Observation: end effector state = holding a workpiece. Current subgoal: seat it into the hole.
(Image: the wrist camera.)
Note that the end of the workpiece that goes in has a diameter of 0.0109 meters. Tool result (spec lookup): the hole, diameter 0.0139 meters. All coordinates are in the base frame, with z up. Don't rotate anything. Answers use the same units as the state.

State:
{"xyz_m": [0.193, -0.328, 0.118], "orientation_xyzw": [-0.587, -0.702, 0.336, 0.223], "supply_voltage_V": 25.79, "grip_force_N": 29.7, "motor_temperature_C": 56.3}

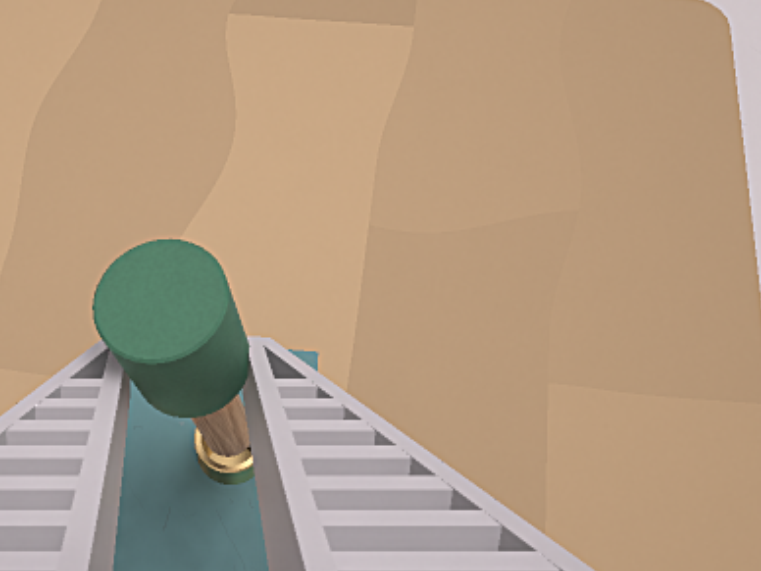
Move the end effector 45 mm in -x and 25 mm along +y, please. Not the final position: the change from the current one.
[-0.045, 0.025, 0.000]
